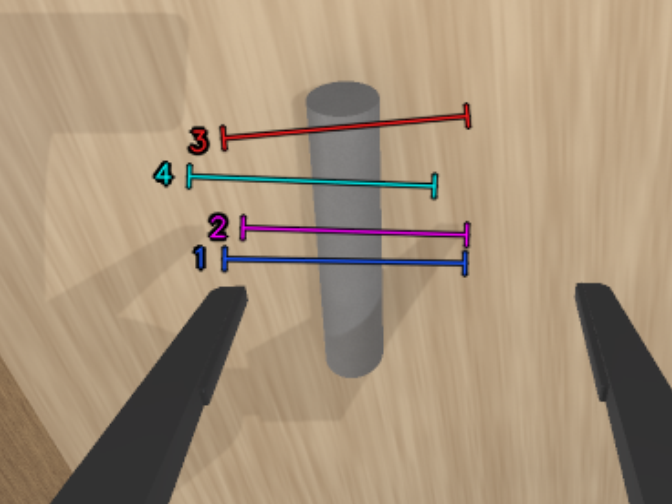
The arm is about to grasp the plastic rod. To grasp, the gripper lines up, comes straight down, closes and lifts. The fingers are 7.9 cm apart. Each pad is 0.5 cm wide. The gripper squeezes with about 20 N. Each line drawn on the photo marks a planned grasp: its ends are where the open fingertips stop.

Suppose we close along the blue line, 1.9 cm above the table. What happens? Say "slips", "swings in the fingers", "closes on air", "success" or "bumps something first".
slips
